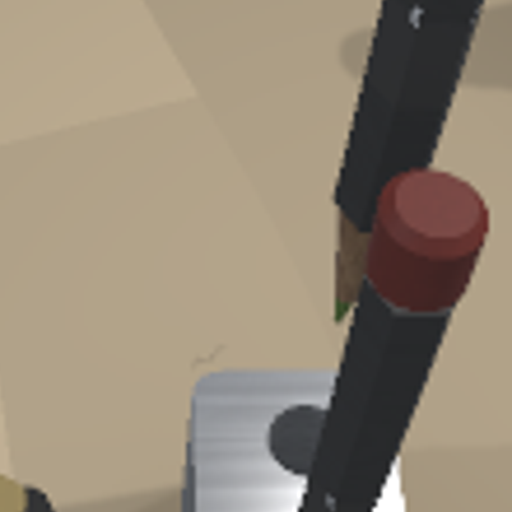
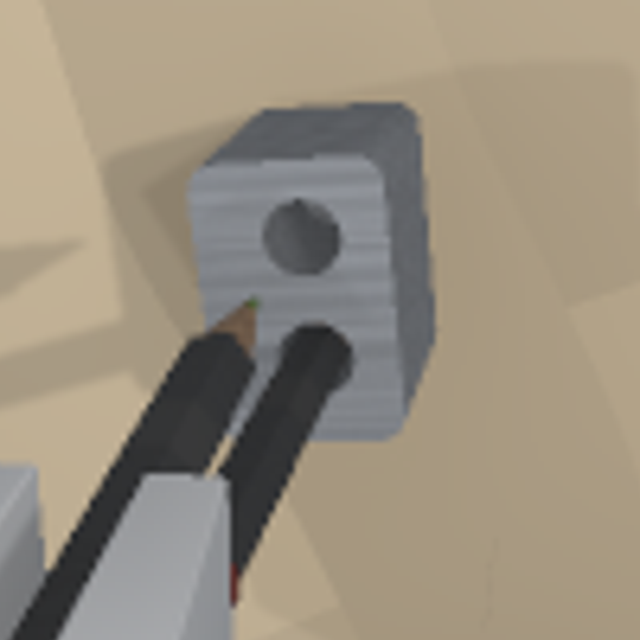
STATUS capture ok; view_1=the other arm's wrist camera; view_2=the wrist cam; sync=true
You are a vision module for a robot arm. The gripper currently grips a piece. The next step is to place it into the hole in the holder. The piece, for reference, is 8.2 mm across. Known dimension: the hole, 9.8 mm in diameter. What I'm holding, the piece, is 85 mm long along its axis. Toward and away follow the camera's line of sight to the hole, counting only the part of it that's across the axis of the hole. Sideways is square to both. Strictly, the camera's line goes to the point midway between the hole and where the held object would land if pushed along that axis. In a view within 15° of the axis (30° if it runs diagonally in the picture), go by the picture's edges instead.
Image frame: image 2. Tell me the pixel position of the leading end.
(254, 299)

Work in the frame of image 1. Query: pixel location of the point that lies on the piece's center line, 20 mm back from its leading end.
(377, 196)

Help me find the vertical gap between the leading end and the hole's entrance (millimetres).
24

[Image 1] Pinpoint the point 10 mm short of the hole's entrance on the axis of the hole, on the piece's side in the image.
(319, 397)

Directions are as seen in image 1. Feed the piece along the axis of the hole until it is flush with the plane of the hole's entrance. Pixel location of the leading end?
(308, 434)

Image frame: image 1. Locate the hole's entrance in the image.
(307, 440)

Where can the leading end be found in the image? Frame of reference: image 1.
(337, 320)

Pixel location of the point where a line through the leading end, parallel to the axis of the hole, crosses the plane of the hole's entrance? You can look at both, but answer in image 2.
(302, 232)

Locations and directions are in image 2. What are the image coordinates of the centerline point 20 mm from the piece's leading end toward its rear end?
(214, 371)

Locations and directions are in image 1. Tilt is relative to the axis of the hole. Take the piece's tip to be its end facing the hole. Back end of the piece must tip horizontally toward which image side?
Left

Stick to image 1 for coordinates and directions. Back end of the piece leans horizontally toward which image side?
Right

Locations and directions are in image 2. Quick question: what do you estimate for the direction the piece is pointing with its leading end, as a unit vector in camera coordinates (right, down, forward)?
[0.01, -0.50, 0.87]

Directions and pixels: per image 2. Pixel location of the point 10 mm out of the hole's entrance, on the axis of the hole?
(283, 264)

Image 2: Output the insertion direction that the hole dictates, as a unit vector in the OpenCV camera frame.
[0.05, -0.49, 0.87]

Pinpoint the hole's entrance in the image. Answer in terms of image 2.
(301, 238)
